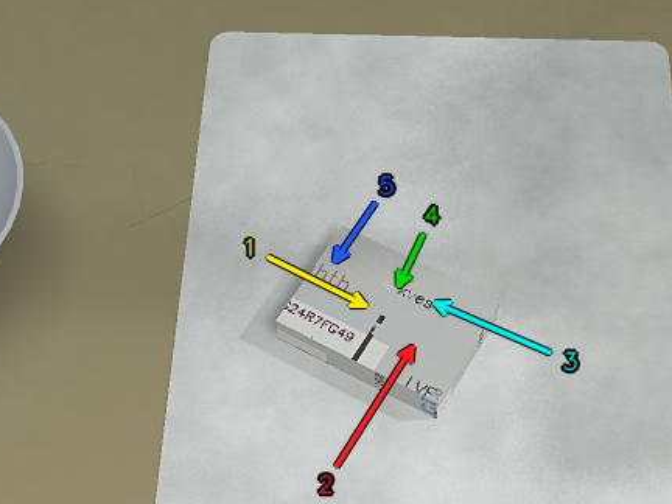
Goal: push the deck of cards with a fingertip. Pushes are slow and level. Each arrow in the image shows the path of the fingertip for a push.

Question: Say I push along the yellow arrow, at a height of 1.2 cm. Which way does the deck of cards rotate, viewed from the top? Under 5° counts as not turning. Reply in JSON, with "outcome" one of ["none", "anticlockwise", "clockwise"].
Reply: {"outcome": "none"}
